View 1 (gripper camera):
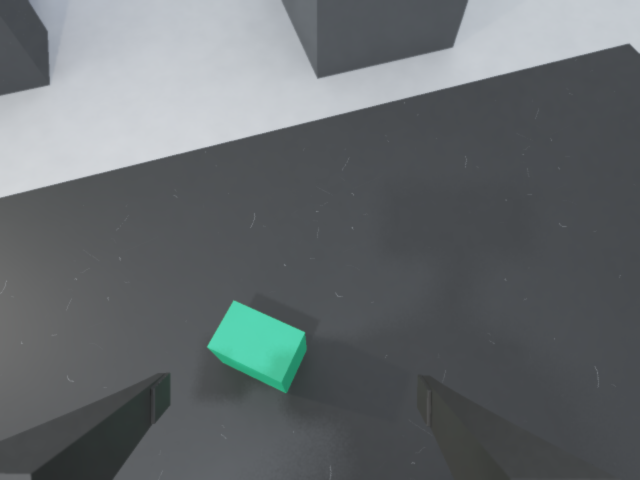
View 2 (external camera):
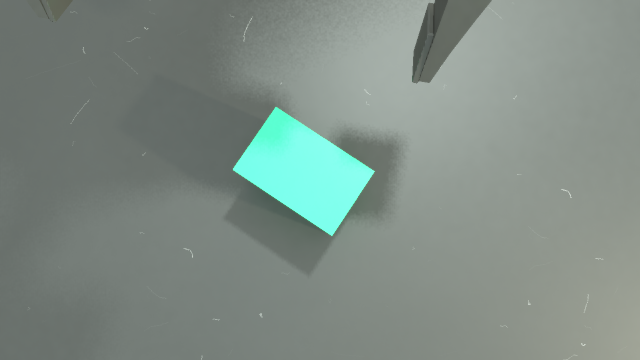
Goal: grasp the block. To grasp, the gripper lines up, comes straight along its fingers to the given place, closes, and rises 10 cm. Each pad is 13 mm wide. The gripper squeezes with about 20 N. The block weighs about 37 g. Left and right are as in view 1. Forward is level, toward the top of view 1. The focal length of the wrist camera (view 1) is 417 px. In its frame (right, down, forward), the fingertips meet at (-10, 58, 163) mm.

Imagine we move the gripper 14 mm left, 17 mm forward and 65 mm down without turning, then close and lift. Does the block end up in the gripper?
No.
